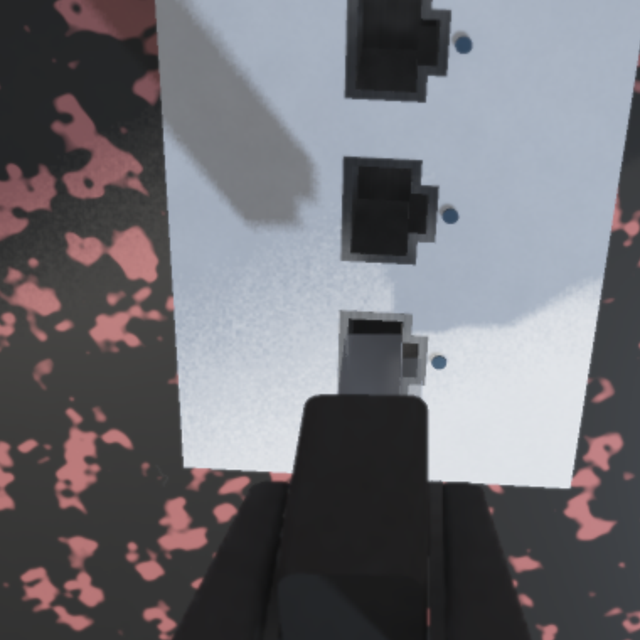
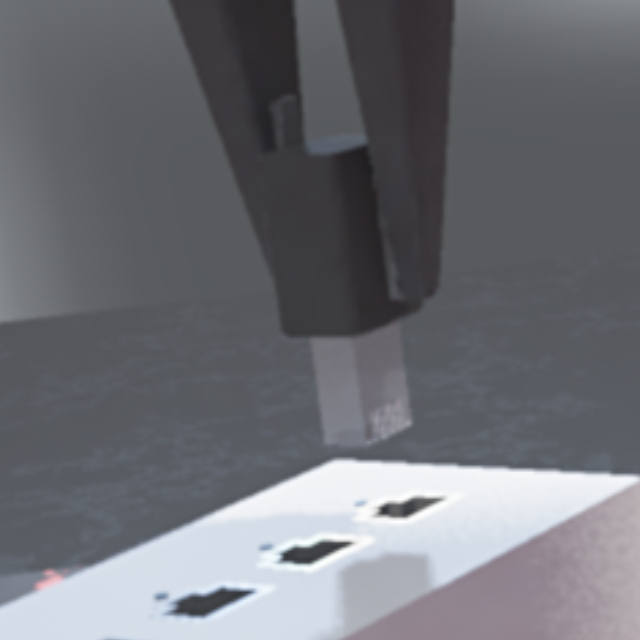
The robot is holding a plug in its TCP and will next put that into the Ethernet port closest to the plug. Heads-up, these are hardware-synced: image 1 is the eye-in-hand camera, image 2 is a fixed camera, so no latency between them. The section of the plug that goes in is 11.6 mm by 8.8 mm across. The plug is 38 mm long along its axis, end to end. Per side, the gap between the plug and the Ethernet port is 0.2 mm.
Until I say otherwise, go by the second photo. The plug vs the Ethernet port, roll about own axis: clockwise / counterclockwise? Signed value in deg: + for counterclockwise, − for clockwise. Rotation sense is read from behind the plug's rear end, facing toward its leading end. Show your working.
Across its leading end, its midline runs from (341, 433) to (396, 435)
Matched to the Ethernet port, that would run from (342, 433) to (394, 435)
So it's rolled about 4° counterclockwise
So: 4
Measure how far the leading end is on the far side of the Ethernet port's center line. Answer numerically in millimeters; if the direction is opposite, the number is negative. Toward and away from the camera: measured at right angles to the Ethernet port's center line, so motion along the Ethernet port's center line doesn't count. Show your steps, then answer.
The second photo: leading end at (368, 434), Ethernet port at (409, 507)
The first photo: leading end at (375, 374), Ethernet port at (374, 358)
Let g be the gap along the axis, d the offset away from the second photo's camera, and s the offset to the right in the second photo
s ≈ -4.3 mm
In the second photo it looks 10.4 mm out along the axis: 0.97 g + 0.25 d = 10.4
In the first photo it looks 0.3 mm across the axis (right is positive): 0.63 d - 0.78 s = 0.3
Solving: g = 12.0 mm, d = -4.8 mm
So: -4.8
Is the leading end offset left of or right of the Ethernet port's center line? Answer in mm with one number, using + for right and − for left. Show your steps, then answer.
Leading end at (368, 434), Ethernet port at (409, 507)
Gap along the axis ≈ 12.0 mm
Pushed straight in, it lands at (380, 520)
Its miss has a component of 30.8 px left
Scale that way ≈ 7.18 px/mm
Offset = 30.8 / 7.18 = 4.3 mm
So: -4.3
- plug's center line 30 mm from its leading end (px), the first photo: (359, 573)
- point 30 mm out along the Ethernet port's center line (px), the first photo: (361, 527)
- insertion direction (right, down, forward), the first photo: [0.03, -0.44, 0.90]
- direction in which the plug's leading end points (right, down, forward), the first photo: [0.04, -0.44, 0.90]
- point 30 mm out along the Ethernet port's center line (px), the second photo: (381, 291)
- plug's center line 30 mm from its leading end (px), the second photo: (338, 208)
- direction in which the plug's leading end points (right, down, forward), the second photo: [0.10, 0.91, 0.41]
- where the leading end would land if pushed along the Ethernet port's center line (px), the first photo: (379, 317)
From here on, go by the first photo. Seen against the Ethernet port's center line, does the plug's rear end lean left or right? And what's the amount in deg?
0°
